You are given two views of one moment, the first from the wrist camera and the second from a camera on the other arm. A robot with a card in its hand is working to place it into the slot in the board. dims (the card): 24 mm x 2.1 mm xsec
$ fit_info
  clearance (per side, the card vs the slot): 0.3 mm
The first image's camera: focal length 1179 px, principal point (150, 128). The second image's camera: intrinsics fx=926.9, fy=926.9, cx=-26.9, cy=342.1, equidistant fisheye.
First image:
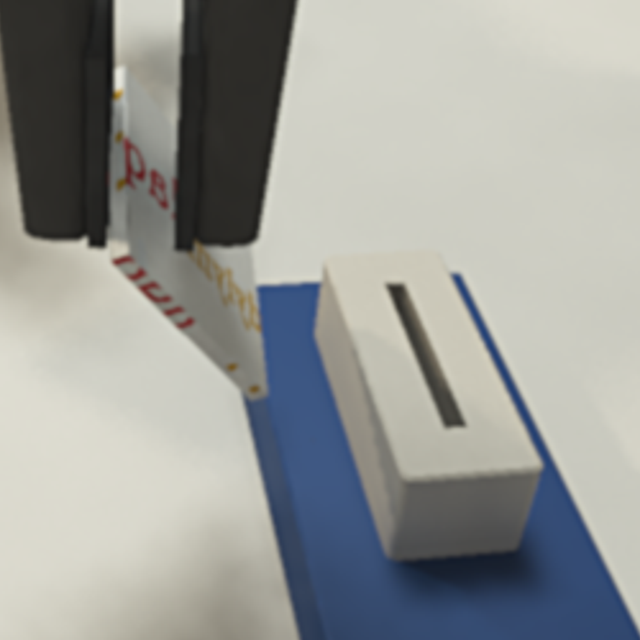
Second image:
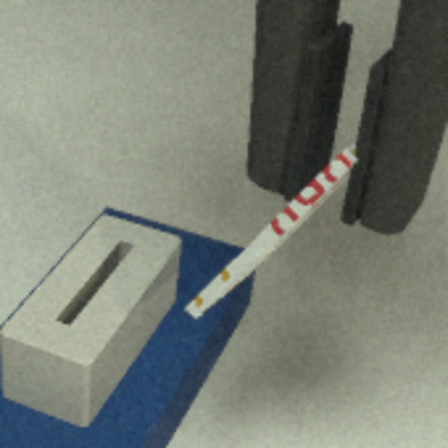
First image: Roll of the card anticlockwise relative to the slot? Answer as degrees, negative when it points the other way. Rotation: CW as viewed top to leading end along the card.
-8
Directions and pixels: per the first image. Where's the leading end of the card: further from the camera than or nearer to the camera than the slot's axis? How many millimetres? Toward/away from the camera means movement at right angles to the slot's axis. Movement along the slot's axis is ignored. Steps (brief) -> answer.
The first image: leading end at (250, 305), slot at (423, 350)
The second image: leading end at (219, 289), slot at (96, 280)
Let g be the gap along the axis, d the offset away from the first image's camera, and s the offset to the right in the first image
s ≈ -20.7 mm
In the first image it looks 0.4 mm out along the axis: 0.73 g + 0.68 d + 0.06 s = 0.4
In the second image it looks -0.5 mm out along the axis: 0.79 g - 0.44 d + 0.42 s = -0.5
Solving: g = 7.3 mm, d = -5.5 mm
Answer: Nearer, 5.5 mm
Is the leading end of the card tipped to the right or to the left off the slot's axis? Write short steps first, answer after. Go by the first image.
Leading end at (250, 305)
30 mm back along its center line: (127, 167)
If it were straight, that would be at (268, 87)
The difference has a component of 120.5 px to the left
At about 9.8 px/mm, that's 120.5 / 9.8 = 12.3 mm
Its top leans asin(12.3 / 30) = 24° that way, so its leading end points to the right
Answer: Right
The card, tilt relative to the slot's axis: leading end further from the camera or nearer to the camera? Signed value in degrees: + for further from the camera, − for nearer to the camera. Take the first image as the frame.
23
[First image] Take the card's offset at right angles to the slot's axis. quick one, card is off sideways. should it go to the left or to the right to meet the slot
to the right
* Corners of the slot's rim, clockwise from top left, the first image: (384, 283), (404, 282), (467, 426), (444, 428)
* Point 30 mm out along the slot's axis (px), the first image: (463, 145)
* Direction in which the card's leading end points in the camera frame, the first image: [0.47, 0.56, 0.68]
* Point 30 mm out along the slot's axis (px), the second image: (102, 117)
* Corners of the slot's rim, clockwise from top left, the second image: (120, 240), (134, 244), (70, 325), (54, 320)
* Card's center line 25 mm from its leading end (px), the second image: (332, 178)
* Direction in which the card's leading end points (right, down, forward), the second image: [-0.50, 0.59, 0.64]
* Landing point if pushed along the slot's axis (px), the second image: (214, 327)
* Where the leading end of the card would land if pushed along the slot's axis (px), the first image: (246, 351)
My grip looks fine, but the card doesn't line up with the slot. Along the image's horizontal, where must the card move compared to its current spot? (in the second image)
To the left of it.
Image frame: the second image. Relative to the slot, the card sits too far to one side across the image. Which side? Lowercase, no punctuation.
right
